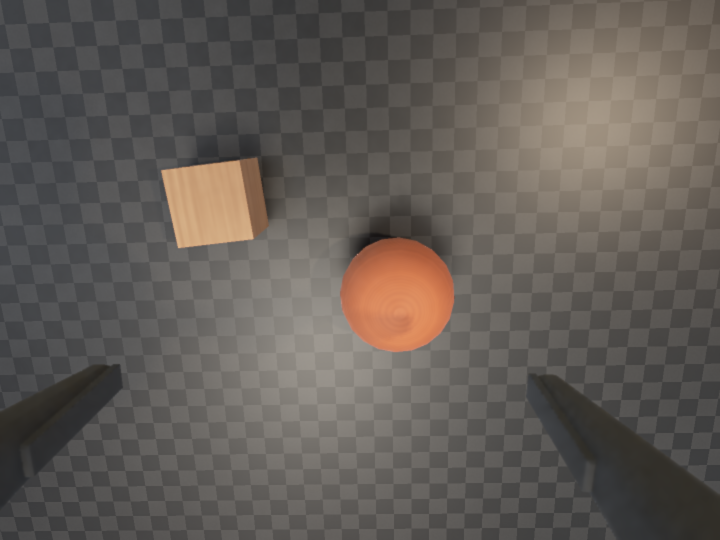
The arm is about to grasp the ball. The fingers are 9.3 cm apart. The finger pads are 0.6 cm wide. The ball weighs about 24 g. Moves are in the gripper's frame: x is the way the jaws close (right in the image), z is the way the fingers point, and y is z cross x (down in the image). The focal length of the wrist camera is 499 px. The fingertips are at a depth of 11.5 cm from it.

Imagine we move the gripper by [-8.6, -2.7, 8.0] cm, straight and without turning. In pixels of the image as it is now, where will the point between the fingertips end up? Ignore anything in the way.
[112, 207]

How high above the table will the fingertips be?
1.5 cm

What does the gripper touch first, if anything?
The wooden cube

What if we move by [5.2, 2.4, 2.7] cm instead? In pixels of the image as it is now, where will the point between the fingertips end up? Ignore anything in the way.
[510, 416]

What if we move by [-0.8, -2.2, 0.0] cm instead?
[286, 287]

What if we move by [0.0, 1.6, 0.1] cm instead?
[323, 438]

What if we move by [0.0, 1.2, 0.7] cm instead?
[326, 409]

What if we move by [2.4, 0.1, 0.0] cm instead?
[428, 387]

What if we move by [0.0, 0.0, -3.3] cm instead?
[304, 475]
